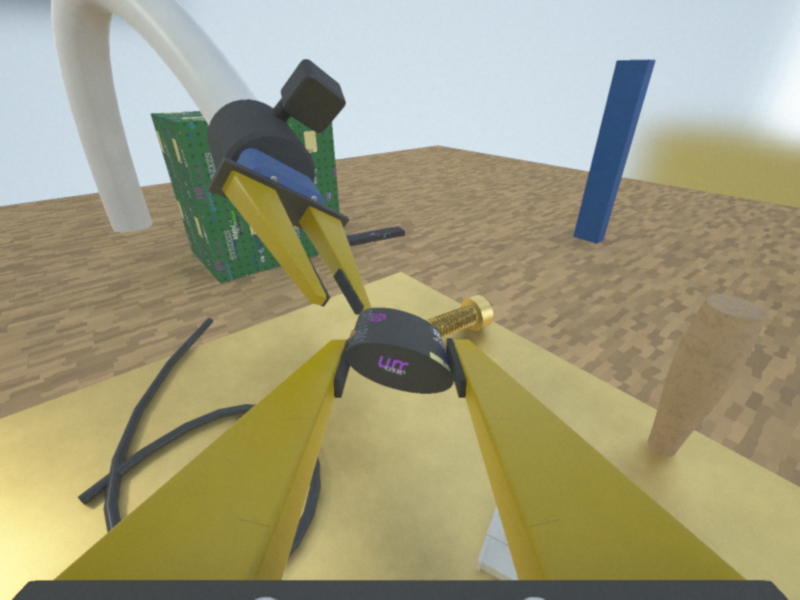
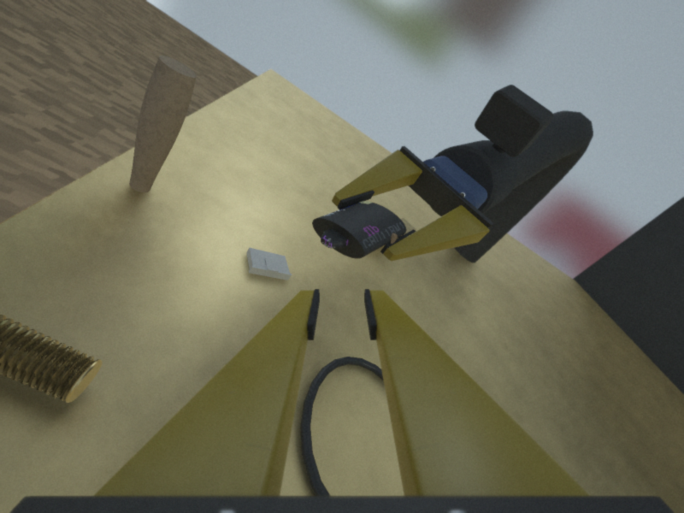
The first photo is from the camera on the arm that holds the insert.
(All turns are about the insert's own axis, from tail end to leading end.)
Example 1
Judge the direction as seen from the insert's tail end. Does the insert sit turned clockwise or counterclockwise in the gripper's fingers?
Clockwise
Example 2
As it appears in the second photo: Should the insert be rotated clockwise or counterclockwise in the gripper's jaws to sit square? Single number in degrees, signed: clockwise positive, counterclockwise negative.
17
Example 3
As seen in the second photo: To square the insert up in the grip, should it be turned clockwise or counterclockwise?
Clockwise
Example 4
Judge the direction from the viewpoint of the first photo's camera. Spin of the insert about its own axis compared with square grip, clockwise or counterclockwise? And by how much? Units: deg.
Clockwise, 17°
